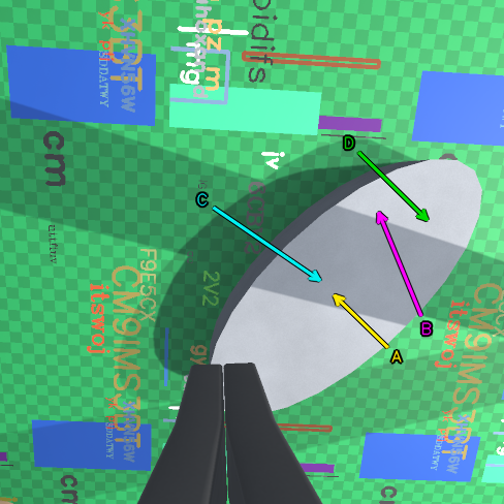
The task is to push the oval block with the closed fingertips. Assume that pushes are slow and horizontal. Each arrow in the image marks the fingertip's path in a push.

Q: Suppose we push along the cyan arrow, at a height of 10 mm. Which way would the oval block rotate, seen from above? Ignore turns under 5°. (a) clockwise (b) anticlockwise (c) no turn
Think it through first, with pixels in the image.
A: The push goes from (214, 208) to (319, 279).
In the image, it goes mostly right.
The center of mass is at (329, 287). Projected to the push's height, it's at (325, 284).
The push's line passes through the center of mass.
Pushing right, through the center of mass, slides it with almost no turn.
Answer: c
